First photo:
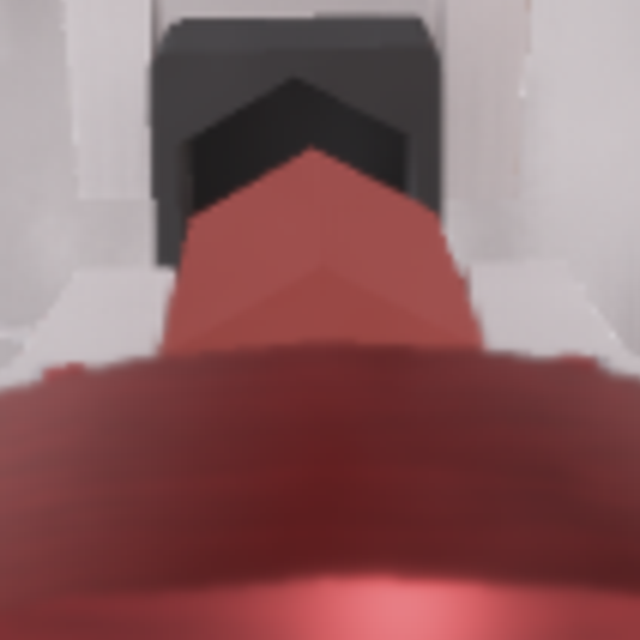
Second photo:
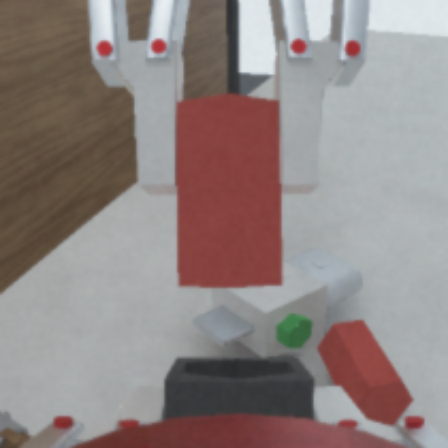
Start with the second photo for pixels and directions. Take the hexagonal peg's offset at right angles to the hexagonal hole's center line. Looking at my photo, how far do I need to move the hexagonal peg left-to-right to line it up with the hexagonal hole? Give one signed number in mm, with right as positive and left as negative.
+2 mm

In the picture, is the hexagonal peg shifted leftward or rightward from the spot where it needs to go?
It's shifted leftward.

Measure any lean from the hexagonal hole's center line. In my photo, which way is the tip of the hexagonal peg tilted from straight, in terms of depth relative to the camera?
Away from the camera

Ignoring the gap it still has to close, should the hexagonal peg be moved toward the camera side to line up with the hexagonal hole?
Yes
